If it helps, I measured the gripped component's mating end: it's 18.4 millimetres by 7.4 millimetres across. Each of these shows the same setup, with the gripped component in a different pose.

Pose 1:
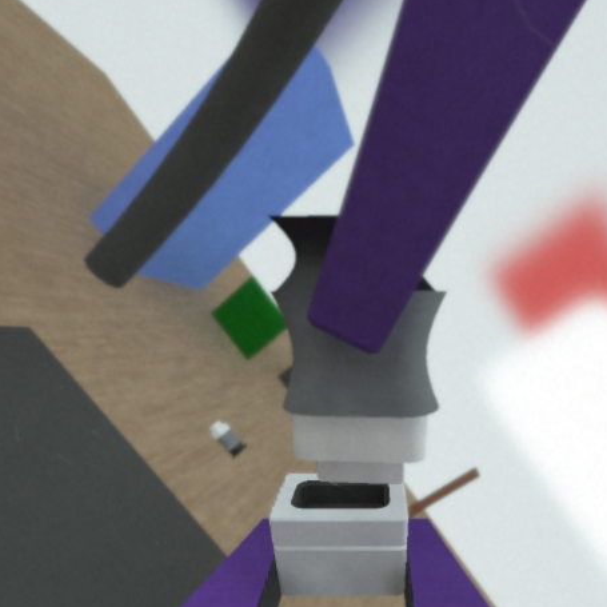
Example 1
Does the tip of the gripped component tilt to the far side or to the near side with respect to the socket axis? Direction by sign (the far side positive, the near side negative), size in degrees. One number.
-3
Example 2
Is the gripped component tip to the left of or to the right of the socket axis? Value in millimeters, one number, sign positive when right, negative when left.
5
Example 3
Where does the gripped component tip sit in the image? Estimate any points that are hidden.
[361, 475]
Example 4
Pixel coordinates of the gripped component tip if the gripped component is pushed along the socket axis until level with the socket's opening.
[362, 504]

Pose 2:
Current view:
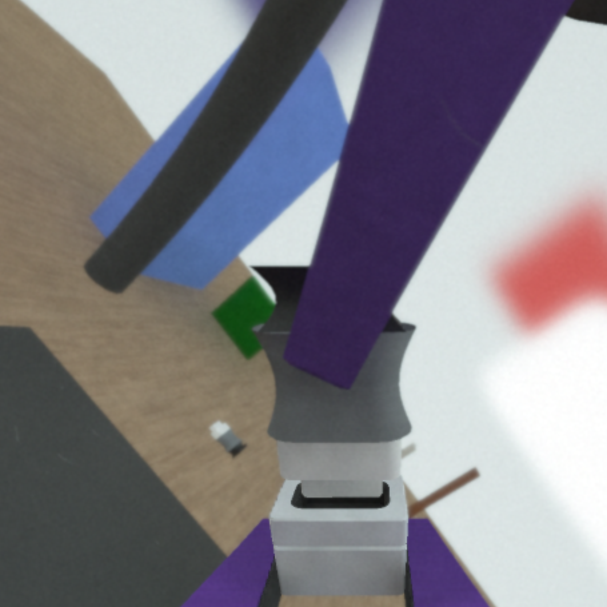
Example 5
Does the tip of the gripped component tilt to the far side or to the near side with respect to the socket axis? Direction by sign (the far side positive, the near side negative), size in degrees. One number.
0
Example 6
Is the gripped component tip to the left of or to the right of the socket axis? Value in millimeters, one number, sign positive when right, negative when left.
0
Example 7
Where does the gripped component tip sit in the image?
[343, 488]
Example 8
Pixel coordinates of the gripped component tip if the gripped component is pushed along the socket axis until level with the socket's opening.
[343, 493]

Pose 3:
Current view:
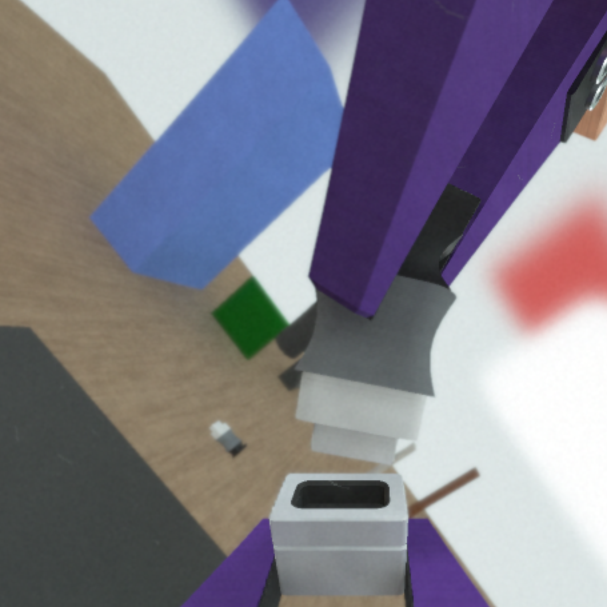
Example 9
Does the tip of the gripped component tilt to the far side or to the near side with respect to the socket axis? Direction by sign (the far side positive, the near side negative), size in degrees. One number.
-16
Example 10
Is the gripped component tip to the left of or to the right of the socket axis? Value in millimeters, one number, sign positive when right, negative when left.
3
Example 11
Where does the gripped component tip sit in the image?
[352, 455]
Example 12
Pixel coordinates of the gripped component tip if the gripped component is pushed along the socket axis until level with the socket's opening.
[353, 493]

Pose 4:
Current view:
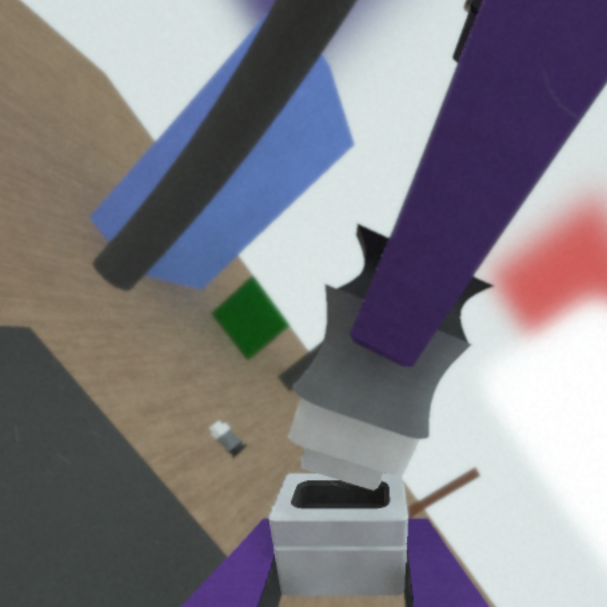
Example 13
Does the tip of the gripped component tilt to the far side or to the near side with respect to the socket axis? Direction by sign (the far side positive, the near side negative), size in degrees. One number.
-2
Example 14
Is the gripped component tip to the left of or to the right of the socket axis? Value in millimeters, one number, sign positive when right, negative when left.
0
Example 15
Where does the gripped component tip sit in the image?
[339, 472]
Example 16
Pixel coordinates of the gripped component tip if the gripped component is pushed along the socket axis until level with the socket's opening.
[340, 493]

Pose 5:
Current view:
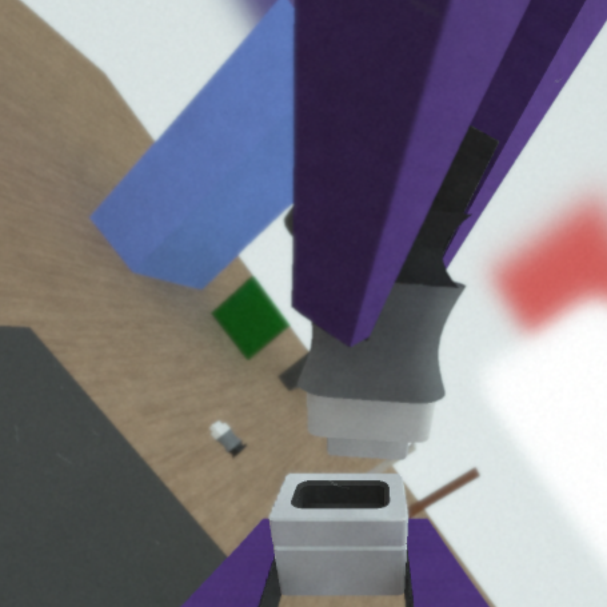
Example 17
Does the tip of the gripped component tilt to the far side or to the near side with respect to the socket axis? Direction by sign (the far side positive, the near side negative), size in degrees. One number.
5
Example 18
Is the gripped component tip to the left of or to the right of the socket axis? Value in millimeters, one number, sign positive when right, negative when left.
6
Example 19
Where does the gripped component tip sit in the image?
[367, 449]
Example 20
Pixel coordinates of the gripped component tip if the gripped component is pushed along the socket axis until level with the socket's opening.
[367, 485]

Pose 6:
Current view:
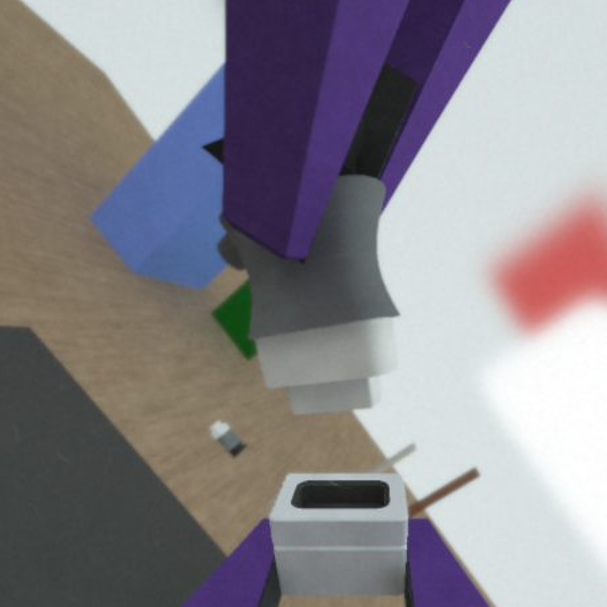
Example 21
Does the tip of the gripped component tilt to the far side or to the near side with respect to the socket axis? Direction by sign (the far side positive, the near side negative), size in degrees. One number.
-9
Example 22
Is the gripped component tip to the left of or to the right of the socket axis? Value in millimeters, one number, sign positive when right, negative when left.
0
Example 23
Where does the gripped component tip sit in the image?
[337, 407]
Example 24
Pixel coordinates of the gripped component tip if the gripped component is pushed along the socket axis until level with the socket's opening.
[342, 494]
